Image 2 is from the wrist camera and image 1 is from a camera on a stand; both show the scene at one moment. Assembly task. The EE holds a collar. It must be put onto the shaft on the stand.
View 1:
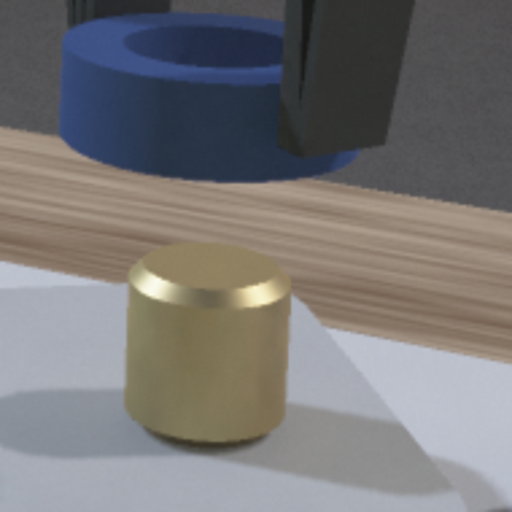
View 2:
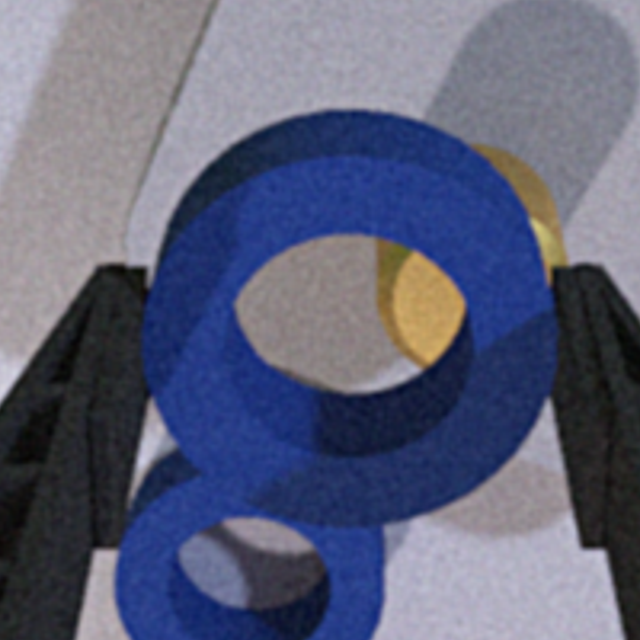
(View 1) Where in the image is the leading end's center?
(208, 139)
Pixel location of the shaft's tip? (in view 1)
(210, 265)
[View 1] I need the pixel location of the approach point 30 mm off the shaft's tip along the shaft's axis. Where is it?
(218, 59)
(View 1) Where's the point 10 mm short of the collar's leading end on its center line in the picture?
(212, 65)
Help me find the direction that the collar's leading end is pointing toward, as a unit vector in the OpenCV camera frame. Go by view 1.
[-0.03, 0.99, 0.17]
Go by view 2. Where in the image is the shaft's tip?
(475, 301)
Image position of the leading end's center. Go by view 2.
(349, 289)
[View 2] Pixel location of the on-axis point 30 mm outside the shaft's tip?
(490, 430)
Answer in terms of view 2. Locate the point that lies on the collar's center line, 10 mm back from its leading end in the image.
(349, 336)
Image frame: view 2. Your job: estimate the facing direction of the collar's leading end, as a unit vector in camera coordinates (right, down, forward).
[0.00, -0.33, 0.94]
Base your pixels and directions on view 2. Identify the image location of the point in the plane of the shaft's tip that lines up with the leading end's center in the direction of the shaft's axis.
(353, 199)
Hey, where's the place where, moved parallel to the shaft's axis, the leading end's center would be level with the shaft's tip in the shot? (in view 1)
(201, 314)
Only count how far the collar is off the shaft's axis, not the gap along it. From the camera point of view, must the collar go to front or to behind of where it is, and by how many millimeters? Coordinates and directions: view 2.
To behind, 13.2 mm
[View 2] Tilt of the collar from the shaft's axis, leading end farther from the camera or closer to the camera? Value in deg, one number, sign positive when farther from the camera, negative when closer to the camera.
-1
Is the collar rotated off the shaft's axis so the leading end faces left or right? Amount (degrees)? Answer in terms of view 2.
Left, 1 degree
